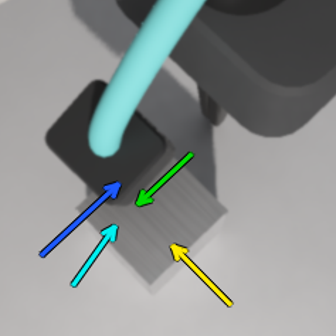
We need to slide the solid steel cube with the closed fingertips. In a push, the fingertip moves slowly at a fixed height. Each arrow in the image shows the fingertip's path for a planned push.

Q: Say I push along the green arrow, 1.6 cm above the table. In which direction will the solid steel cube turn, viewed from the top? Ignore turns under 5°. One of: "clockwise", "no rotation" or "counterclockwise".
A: counterclockwise
